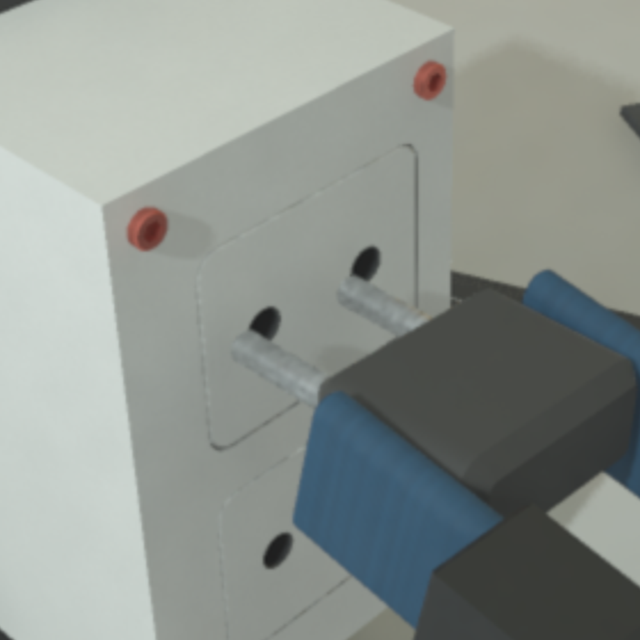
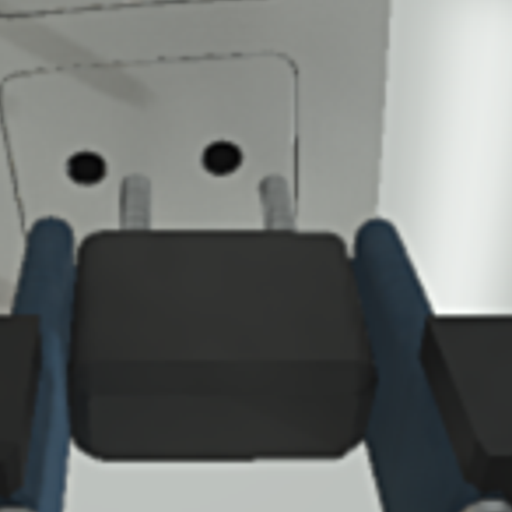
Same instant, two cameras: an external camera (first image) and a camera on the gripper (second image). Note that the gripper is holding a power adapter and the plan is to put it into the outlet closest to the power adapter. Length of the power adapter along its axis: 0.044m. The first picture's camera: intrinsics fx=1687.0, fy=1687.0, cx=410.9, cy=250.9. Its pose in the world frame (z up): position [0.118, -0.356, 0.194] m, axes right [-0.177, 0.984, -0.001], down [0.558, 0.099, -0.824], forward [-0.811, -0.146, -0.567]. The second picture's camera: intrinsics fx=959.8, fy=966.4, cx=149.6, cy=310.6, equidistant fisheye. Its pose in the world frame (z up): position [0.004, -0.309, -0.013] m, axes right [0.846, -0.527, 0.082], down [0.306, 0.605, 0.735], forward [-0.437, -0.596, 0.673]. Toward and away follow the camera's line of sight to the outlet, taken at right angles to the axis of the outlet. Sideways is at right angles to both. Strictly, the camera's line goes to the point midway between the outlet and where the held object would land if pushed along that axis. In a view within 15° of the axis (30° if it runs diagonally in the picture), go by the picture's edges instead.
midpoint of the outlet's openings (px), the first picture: (316, 296)
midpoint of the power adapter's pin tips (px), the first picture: (295, 316)
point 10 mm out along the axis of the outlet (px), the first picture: (369, 326)
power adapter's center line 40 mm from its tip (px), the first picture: (537, 453)
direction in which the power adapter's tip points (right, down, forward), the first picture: [-0.74, -0.38, 0.55]
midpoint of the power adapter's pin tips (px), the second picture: (205, 185)
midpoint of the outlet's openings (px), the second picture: (153, 163)
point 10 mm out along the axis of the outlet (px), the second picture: (155, 205)
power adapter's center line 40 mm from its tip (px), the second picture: (220, 402)
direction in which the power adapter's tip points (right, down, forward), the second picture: [0.00, -0.67, 0.74]
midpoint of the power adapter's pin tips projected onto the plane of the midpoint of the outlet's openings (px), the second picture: (203, 171)
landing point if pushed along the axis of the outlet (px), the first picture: (278, 306)
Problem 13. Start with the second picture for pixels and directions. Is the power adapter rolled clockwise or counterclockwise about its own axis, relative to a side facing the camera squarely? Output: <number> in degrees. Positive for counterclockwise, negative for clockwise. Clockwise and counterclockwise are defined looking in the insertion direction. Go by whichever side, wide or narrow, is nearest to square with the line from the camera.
-6
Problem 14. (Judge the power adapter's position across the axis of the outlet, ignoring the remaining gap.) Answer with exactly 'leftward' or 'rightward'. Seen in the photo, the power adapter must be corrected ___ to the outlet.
leftward
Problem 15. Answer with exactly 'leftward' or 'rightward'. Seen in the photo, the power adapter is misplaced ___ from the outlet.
rightward
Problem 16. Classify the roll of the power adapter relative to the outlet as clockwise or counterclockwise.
clockwise
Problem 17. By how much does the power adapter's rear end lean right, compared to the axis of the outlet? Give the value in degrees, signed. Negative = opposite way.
-1
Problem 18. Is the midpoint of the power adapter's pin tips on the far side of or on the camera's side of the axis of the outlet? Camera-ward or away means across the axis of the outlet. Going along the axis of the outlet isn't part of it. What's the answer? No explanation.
far side
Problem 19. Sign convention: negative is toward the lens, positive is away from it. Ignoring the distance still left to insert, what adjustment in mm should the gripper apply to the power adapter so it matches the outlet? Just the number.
-2.0
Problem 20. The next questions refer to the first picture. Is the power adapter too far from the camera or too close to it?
Too close to the camera, by 6.2 mm.
